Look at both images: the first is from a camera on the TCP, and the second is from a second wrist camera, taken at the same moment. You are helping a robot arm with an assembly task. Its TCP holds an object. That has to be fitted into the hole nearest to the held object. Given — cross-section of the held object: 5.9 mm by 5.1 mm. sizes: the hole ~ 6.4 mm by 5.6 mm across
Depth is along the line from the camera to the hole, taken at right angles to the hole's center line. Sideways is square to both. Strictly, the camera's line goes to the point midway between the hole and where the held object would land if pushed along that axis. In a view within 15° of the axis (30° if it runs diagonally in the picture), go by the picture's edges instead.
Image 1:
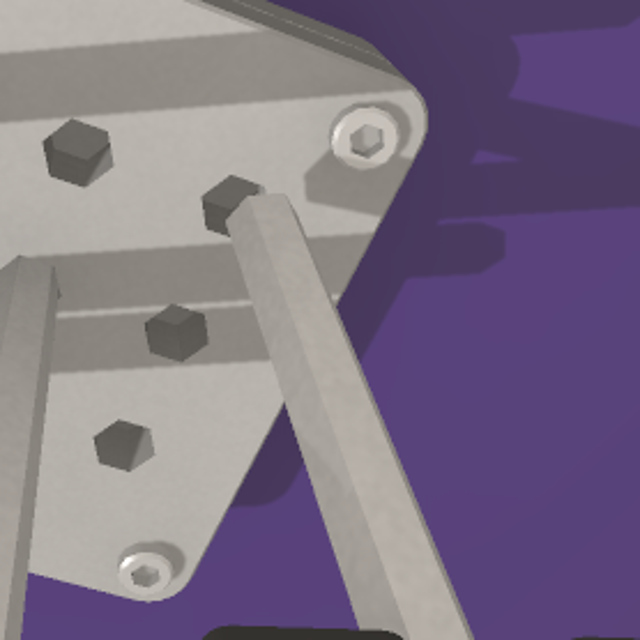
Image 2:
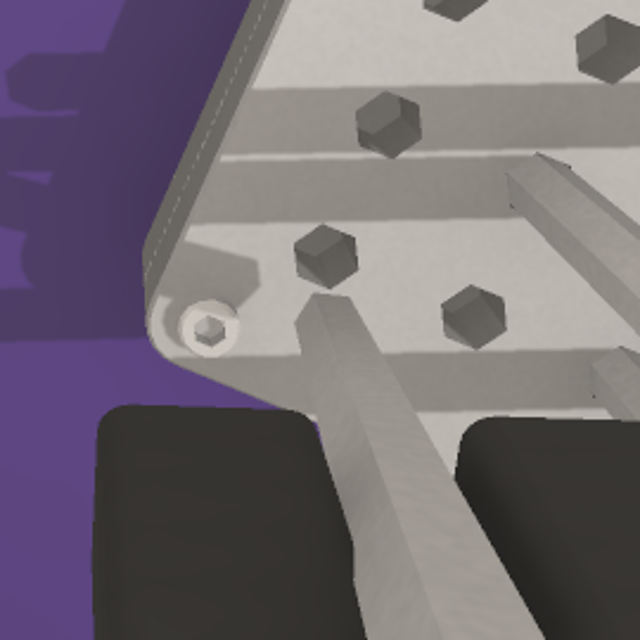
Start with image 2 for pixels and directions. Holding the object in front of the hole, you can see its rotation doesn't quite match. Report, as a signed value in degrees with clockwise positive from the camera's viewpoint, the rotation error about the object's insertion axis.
-20 degrees
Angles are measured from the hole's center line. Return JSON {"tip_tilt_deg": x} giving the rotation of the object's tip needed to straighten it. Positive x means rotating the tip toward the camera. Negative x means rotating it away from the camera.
{"tip_tilt_deg": 20}
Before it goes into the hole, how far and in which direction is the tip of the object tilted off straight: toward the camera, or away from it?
20° away from the camera
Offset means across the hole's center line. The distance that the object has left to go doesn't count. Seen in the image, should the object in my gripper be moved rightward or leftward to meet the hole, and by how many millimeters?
Rightward, 2 mm
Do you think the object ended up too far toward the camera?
No
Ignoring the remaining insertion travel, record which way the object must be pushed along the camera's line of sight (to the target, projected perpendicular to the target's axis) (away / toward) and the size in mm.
Toward, 2 mm
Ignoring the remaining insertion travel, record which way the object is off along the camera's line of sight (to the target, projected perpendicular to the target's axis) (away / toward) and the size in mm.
Away, 2 mm
